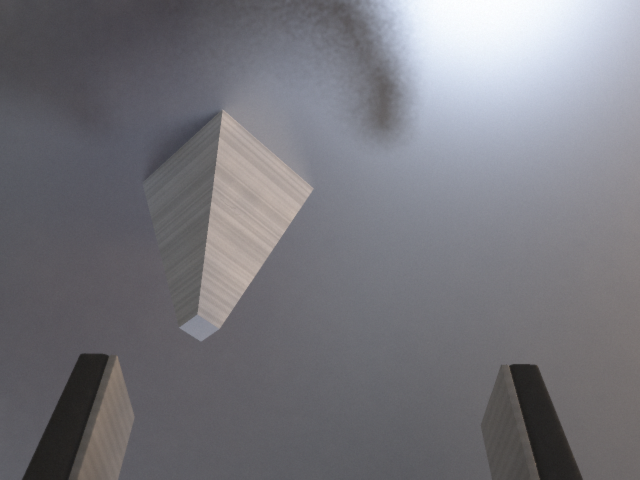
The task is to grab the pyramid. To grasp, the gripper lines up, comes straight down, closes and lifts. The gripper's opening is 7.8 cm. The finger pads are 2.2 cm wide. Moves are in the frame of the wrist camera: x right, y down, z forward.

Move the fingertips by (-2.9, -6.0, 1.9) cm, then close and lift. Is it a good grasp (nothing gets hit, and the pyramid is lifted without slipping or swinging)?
No.

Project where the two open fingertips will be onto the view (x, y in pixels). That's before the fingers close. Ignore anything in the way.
(30, 124) and (349, 134)

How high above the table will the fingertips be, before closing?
3.4 cm
